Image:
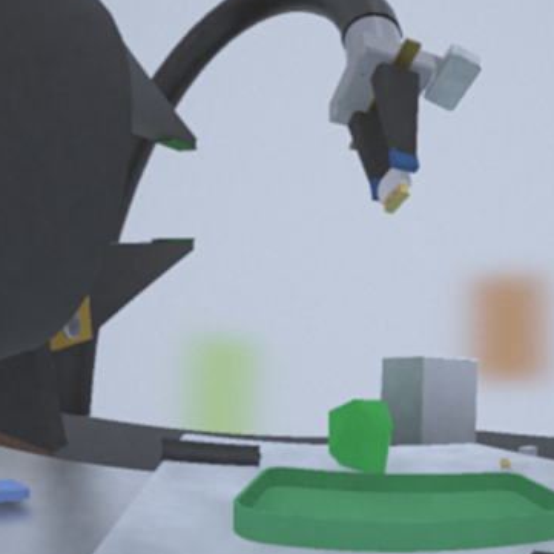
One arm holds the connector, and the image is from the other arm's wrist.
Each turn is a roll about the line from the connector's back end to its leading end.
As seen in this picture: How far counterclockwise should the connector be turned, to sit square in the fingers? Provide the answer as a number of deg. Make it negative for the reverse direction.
10
